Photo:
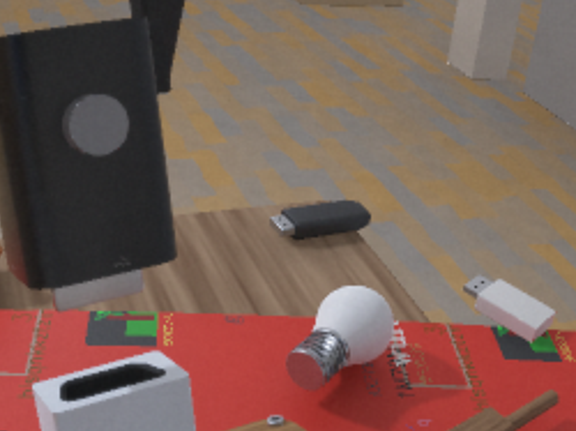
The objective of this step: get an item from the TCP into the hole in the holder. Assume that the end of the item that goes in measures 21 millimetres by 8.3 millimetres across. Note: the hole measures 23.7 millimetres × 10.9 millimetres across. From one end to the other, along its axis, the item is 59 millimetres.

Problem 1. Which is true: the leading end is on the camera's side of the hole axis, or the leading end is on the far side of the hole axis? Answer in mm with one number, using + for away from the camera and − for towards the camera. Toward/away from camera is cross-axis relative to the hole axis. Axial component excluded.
-0.3
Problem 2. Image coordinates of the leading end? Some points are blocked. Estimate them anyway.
[95, 298]
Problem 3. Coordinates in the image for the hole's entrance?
[108, 380]
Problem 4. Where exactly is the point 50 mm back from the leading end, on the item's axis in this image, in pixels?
[61, 72]
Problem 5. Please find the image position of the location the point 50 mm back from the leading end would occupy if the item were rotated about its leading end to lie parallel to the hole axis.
[61, 72]
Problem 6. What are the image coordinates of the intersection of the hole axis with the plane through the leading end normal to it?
[95, 297]
